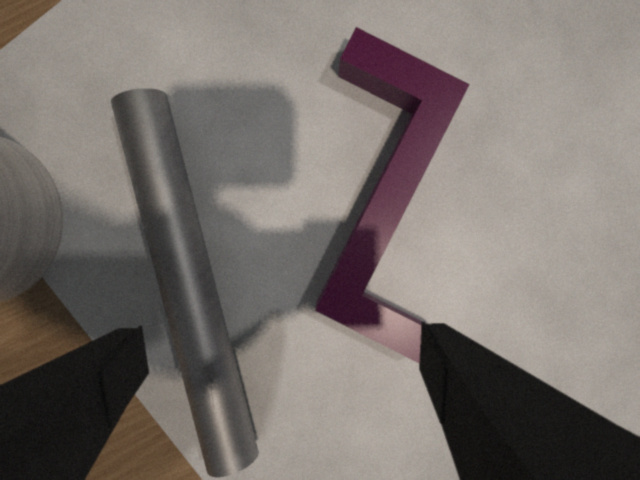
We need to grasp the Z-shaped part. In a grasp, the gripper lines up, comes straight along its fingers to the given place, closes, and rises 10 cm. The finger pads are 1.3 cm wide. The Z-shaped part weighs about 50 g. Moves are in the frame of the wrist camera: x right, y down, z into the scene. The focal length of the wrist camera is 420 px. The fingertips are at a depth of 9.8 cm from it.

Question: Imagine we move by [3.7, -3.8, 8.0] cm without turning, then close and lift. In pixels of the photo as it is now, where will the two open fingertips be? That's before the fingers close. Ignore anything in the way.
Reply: [312, 211] and [463, 208]

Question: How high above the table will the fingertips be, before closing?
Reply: 1.6 cm

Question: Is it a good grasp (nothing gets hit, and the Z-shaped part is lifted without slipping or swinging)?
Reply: Yes
